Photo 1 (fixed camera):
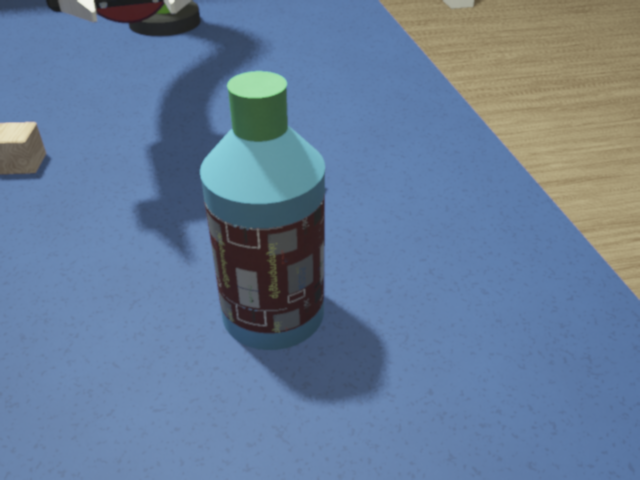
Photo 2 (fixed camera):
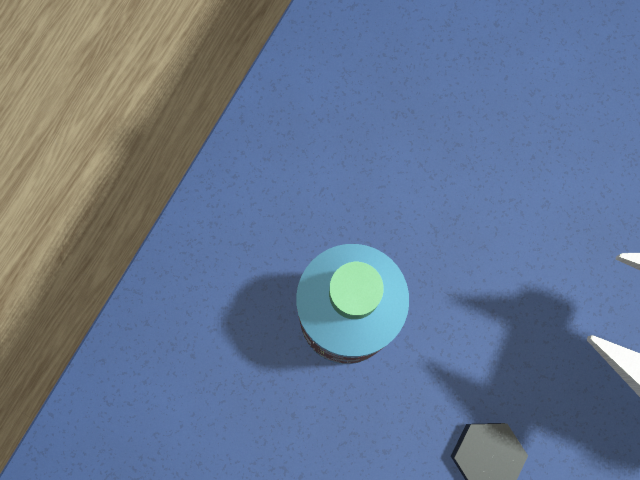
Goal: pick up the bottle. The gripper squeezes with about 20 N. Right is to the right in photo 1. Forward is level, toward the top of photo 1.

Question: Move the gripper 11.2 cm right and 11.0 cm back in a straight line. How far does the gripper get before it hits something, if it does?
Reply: About 12.5 cm
